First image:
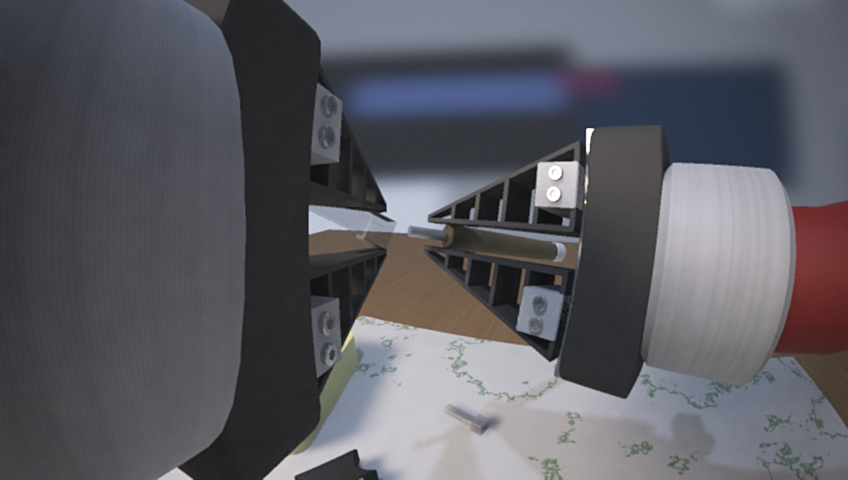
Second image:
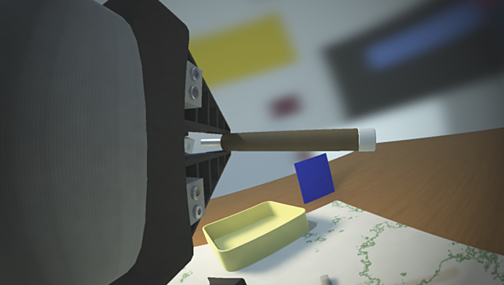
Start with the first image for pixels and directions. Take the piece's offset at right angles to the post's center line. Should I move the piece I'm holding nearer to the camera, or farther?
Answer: I should move it farther.

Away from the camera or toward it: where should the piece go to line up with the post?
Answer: Away from it

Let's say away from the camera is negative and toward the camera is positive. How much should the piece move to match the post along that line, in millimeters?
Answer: -3.3 mm

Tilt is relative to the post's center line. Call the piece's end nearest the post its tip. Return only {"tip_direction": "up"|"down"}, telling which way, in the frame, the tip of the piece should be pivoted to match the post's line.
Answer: {"tip_direction": "up"}

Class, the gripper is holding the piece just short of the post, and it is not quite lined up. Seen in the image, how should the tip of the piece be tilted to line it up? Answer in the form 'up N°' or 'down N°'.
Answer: up 17°

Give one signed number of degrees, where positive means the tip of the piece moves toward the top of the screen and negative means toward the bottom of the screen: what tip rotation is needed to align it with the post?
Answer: 17

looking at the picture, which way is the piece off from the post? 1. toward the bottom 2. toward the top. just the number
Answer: 1
